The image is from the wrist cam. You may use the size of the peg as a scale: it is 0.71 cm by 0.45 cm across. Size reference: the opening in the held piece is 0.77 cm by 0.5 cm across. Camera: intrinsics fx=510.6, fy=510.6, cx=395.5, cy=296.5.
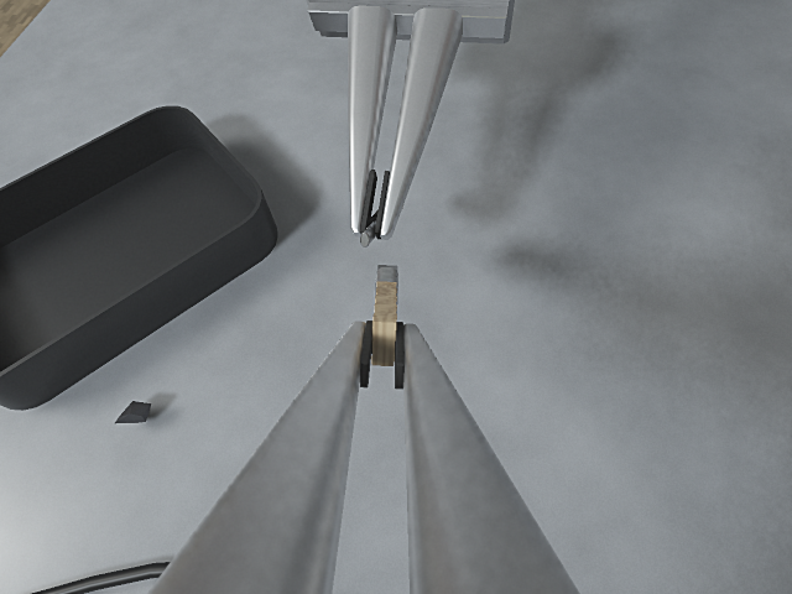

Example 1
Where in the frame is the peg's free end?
(364, 240)

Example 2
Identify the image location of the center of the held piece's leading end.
(387, 277)

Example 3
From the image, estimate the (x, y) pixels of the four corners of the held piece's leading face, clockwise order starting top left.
(377, 264), (398, 265), (396, 290), (376, 289)

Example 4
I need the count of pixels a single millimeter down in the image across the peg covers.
2.2

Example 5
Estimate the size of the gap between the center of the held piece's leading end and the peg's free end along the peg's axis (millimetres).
1.3

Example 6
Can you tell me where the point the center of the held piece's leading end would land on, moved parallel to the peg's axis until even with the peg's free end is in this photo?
(387, 276)

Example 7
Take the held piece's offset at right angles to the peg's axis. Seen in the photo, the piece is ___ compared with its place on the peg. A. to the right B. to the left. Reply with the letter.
A

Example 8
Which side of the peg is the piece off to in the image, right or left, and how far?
Right, 10.2 mm

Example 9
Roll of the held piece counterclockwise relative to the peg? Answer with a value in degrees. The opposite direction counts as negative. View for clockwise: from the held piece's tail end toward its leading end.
0.0

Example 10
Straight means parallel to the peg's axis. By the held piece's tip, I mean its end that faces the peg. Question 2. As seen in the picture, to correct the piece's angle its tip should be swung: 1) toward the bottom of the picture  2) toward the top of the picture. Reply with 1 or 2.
2

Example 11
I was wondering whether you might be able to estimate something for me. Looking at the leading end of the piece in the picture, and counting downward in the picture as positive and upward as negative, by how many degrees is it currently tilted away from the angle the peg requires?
+3.6°

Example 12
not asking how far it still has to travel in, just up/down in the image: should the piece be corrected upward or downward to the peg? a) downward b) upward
b

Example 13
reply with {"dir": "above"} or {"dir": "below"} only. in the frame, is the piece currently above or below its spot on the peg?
{"dir": "below"}
